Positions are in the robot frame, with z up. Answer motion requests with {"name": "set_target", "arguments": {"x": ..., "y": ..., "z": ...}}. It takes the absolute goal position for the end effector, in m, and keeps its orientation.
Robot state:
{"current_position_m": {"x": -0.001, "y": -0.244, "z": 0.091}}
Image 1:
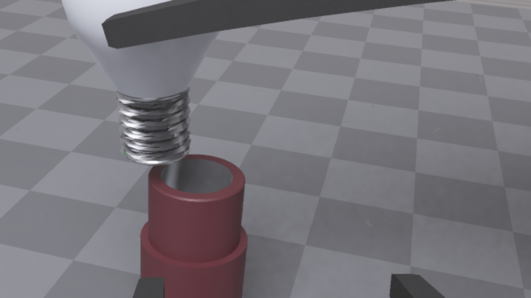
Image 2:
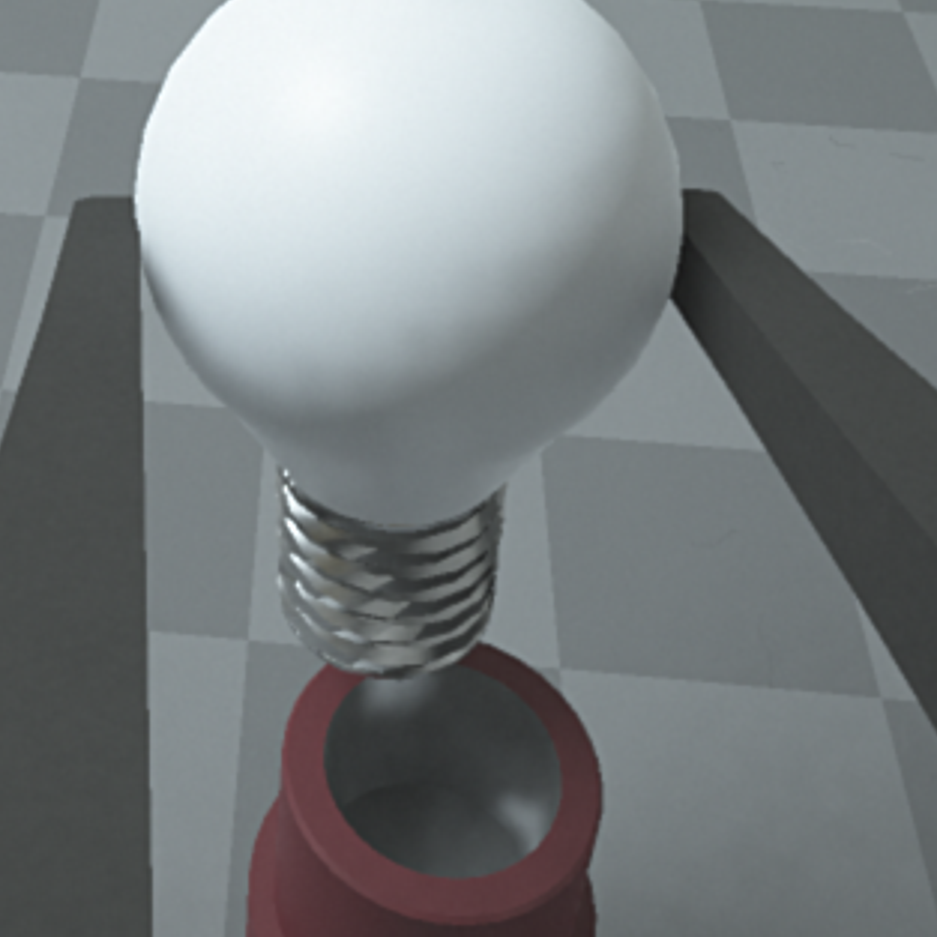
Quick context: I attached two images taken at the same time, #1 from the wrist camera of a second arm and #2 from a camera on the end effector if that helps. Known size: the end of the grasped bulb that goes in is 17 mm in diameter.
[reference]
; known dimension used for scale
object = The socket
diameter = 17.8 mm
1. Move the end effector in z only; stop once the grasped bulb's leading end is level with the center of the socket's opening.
{"name": "set_target", "arguments": {"x": -0.001, "y": -0.244, "z": 0.083}}
